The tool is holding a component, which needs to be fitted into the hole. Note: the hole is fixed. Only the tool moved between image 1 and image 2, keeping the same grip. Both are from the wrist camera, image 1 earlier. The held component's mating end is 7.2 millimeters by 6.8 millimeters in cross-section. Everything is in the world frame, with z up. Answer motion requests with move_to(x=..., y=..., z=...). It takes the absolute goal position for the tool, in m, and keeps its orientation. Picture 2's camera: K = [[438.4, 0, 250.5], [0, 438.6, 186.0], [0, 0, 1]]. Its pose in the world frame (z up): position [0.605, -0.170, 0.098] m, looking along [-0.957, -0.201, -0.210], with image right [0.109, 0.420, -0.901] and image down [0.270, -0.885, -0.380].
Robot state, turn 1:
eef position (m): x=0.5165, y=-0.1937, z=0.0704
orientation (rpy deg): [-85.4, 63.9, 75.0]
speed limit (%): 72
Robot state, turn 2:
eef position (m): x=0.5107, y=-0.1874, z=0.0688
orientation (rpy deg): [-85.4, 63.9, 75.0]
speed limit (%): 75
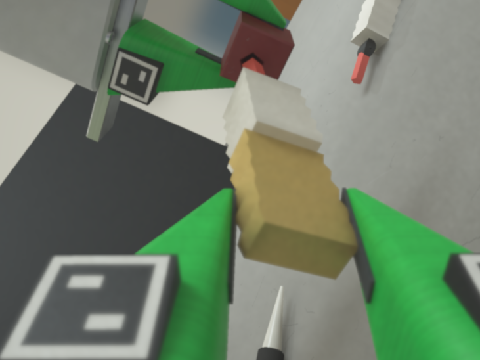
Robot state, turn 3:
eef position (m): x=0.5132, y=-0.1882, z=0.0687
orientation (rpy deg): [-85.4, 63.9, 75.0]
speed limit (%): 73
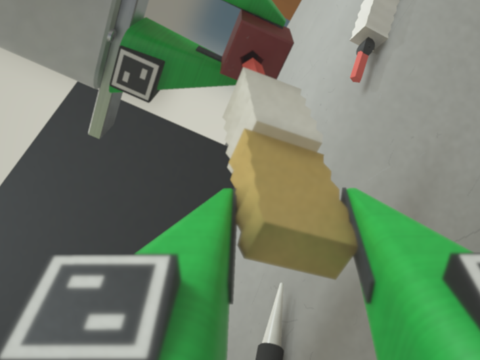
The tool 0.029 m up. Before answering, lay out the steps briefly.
Now at x=0.5132, y=-0.1882, z=0.0687
Move by x=0.0000, y=0.0000, z=0.0290
x: 0.5132 + 0.0000 = 0.5132
y: -0.1882 + 0.0000 = -0.1882
z: 0.0687 + 0.0290 = 0.0977
=> move_to(x=0.5132, y=-0.1882, z=0.0977)
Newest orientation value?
[-85.4, 63.9, 75.0]
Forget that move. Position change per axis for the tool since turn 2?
x=0.0025, y=-0.0008, z=-0.0001
